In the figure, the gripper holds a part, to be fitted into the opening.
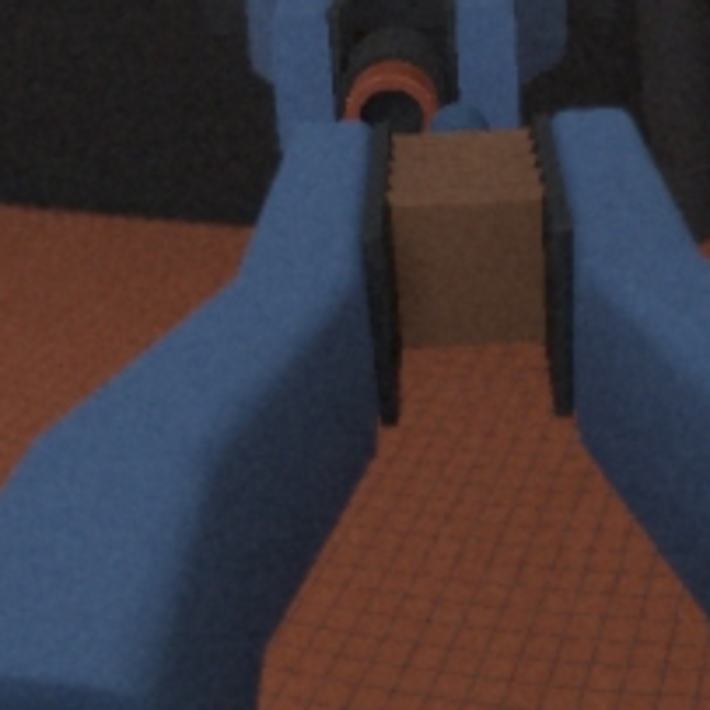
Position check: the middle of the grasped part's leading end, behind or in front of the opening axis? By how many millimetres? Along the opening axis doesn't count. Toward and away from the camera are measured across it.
1.2 mm in front
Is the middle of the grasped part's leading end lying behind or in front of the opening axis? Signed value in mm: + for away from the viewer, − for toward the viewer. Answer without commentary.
-1.2
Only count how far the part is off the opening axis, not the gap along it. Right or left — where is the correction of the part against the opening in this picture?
Left
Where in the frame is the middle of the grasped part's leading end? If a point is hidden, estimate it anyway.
(458, 130)
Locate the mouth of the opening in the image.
(391, 120)
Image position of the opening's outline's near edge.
(392, 90)
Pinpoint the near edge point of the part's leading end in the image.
(459, 103)
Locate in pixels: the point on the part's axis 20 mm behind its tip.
(462, 183)
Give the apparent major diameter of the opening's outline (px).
62
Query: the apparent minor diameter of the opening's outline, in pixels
58
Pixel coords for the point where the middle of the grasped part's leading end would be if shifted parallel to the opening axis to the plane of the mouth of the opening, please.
(457, 114)
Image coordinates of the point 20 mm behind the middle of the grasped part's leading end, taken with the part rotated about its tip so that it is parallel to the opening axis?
(462, 183)
